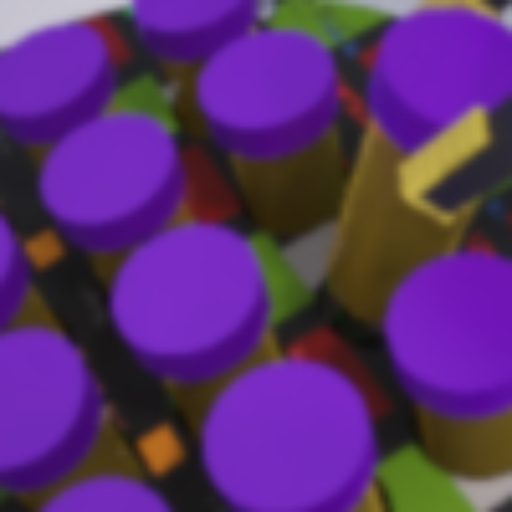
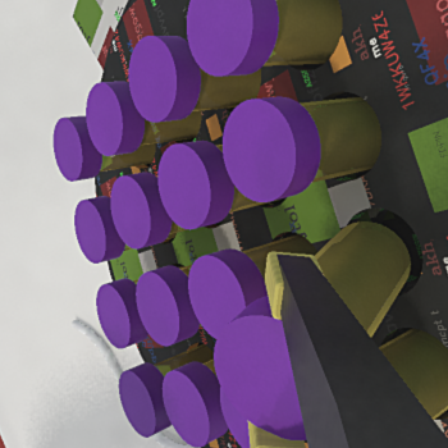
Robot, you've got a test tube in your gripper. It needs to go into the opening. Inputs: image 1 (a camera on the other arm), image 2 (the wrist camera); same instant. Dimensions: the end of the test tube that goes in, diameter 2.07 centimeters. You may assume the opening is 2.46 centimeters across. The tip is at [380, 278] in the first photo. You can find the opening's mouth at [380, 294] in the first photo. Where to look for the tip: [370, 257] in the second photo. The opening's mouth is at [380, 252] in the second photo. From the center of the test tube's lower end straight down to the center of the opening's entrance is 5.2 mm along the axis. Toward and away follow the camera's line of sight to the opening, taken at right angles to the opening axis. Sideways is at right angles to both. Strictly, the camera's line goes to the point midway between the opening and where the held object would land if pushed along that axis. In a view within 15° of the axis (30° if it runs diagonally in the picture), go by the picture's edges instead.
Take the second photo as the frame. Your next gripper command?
Swing the test tube's rear end 13° up in the image and 13° away from the camera, pivoting on its tip. Then push it straight in.
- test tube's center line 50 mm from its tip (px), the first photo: [448, 105]
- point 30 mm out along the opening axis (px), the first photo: [359, 197]
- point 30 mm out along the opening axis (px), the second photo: [306, 281]
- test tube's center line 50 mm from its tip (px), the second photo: [293, 353]
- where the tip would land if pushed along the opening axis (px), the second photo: [381, 253]
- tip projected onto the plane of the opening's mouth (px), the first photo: [383, 294]
